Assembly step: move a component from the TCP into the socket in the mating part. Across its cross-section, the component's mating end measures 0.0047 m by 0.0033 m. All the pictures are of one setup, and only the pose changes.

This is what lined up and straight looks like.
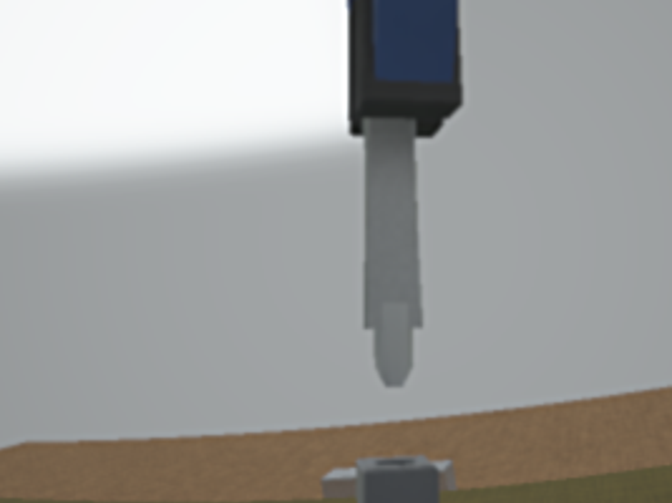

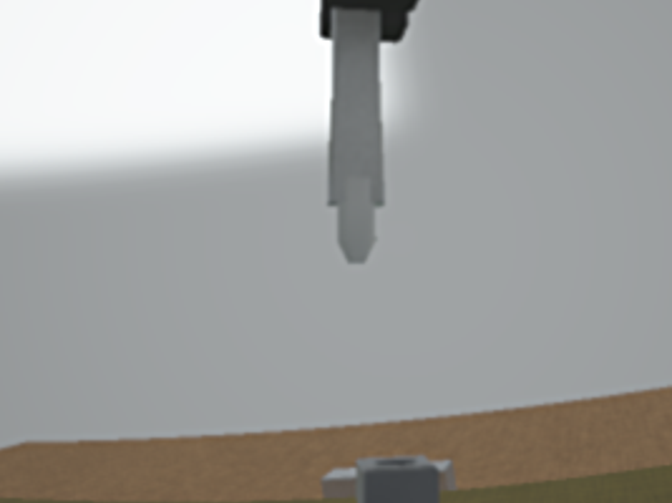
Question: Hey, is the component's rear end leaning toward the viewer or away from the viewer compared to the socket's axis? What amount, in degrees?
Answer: away, 4 degrees
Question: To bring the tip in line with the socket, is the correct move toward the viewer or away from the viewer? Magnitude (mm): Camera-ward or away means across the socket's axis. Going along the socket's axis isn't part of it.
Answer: away, 0.4 mm
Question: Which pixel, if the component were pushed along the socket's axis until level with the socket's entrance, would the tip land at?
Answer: (360, 463)

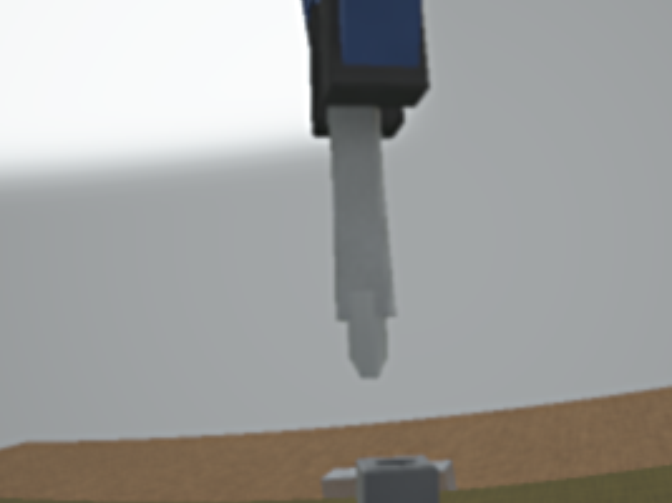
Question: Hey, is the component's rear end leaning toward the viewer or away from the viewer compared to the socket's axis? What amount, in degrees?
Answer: away, 5 degrees
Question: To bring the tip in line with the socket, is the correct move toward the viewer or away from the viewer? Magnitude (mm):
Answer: away, 2.1 mm
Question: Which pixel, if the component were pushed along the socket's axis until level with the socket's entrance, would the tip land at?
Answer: (372, 465)

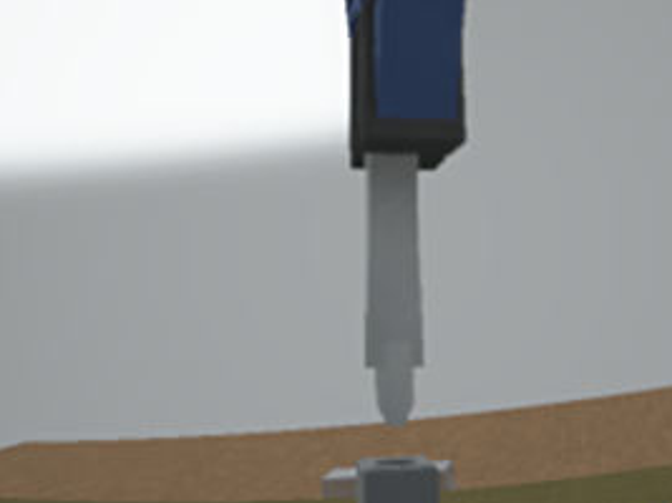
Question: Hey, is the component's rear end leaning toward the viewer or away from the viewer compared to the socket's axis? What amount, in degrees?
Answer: toward, 1 degree
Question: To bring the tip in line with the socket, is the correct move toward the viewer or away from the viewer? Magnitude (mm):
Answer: away, 0.1 mm
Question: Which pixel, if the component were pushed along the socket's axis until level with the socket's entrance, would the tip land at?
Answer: (396, 462)
